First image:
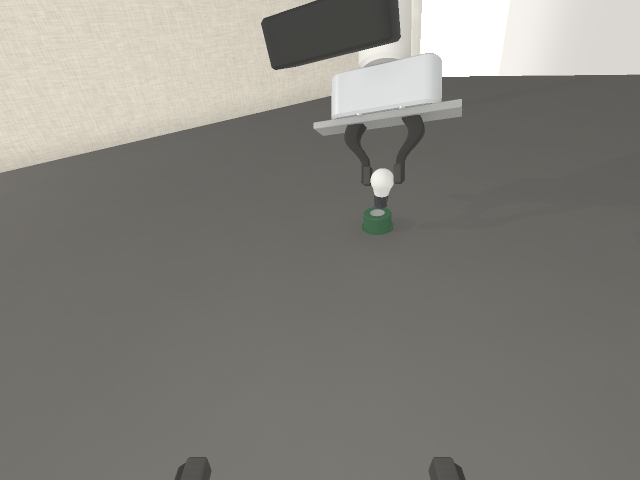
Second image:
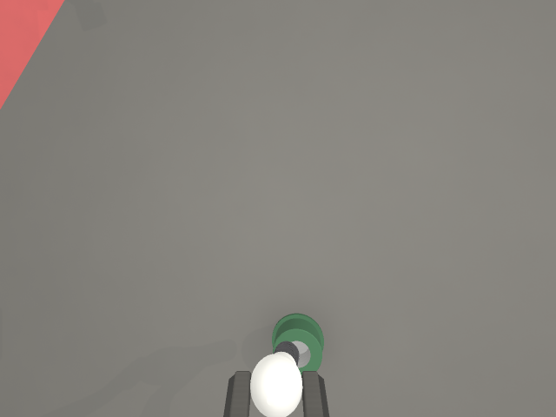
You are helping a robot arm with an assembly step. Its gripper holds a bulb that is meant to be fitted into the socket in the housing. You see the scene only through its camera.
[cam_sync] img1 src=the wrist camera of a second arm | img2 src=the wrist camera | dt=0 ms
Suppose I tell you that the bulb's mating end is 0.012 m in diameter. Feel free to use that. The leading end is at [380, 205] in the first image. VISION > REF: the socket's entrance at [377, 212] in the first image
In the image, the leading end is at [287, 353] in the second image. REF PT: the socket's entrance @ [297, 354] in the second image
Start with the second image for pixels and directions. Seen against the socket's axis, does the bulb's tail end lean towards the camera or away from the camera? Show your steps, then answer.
If it were straight, the bulb would be seen about 30° from end-on
It's seen about 25° from end-on
Its tail end leans 30 - 25 = 5° towards the camera, so its leading end points away from the camera
Answer: towards
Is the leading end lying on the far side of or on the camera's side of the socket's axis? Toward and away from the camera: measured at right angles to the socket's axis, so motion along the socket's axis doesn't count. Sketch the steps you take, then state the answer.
The second image: leading end at [287, 353], socket at [297, 354]
The first image: leading end at [380, 205], socket at [377, 212]
Let g be the gap along the axis, d the offset away from the second image's camera, and s the offset to the right in the second image
s ≈ -4.9 mm
In the second image it looks 0.2 mm out along the axis: 0.5 g + 0.87 d + 0.03 s = 0.2
In the first image it looks 6.3 mm out along the axis: 0.89 g + 0.44 d + 0.14 s = 6.3
Solving: g = 10.7 mm, d = -5.7 mm
Answer: camera's side
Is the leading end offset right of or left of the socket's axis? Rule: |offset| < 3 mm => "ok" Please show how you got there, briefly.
Leading end at [287, 353], socket at [297, 354]
Gap along the axis ≈ 10.6 mm
Pushed straight in, it lands at [288, 341]
Its miss has a component of 9.6 px left
Scale that way ≈ 1.98 px/mm
Offset = 9.6 / 1.98 = 4.8 mm
Answer: left
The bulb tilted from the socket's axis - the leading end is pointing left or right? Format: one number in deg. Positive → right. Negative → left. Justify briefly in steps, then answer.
Leading end at [287, 353]
30 mm back along its center line: [273, 393]
If it were straight, that would be at [282, 404]
The difference has a component of 9.7 px left
At about 2.9 px/mm, that's 9.7 / 2.9 = 3.3 mm
Its tail end leans asin(3.3 / 30) = 6° that way, so its leading end points right
Answer: 6
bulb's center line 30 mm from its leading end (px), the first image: [382, 174]
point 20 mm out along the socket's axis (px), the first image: [376, 192]
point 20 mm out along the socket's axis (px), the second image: [296, 381]
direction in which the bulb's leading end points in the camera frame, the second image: [0.21, 0.14, 0.97]
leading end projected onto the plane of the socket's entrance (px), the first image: [380, 216]
